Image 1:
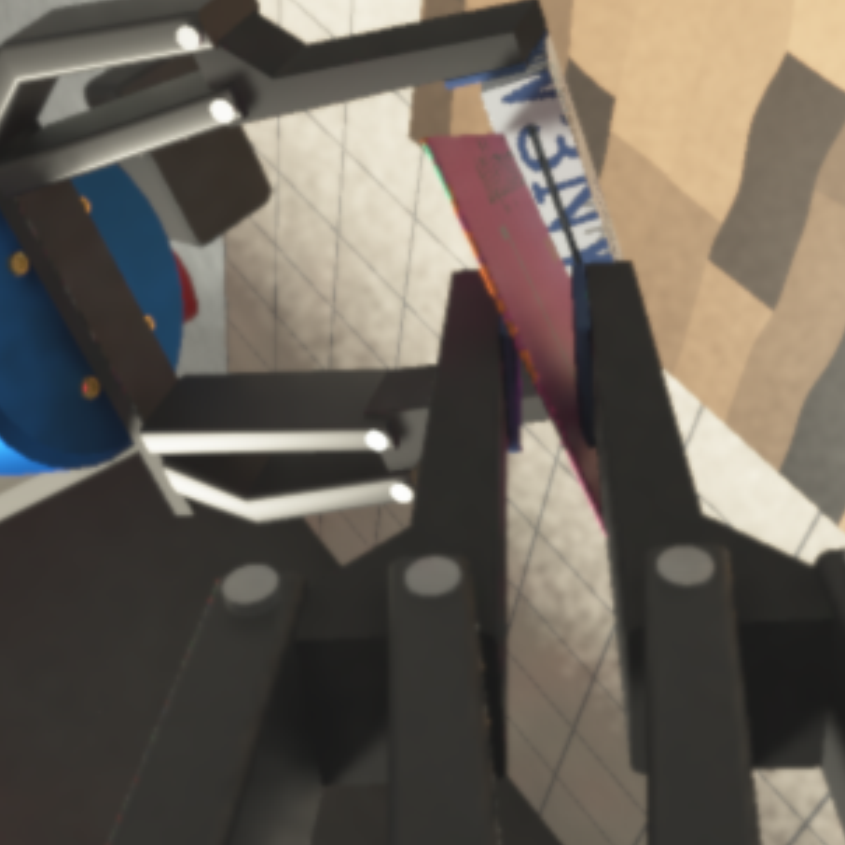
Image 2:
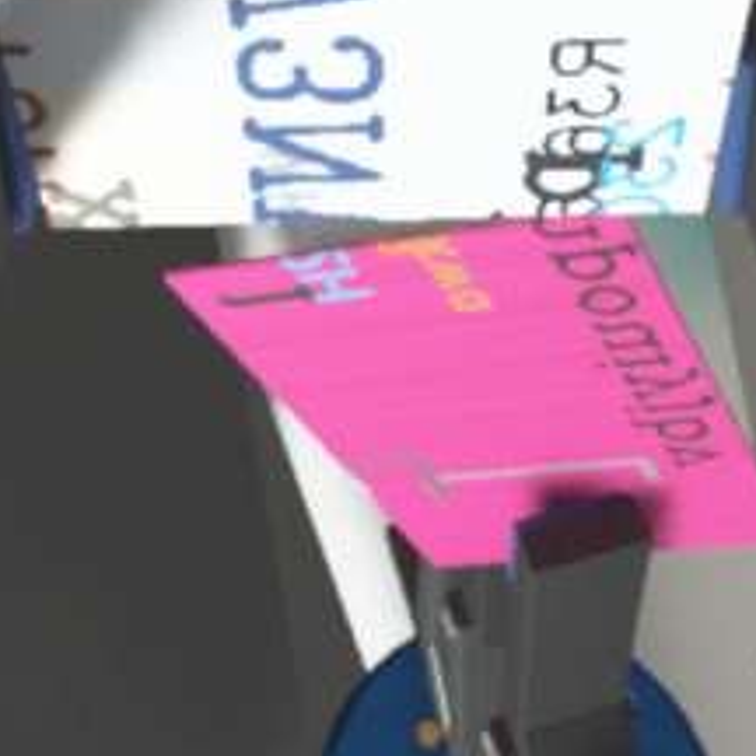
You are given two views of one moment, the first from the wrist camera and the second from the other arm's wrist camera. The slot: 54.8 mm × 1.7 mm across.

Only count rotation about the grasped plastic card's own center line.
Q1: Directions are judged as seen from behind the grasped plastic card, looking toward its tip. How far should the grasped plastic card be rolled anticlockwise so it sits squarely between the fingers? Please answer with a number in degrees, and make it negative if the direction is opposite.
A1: -21.6
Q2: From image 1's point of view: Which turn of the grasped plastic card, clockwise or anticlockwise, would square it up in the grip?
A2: Clockwise
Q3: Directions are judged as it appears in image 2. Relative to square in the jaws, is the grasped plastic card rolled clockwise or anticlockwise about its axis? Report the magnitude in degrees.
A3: 21.6° clockwise
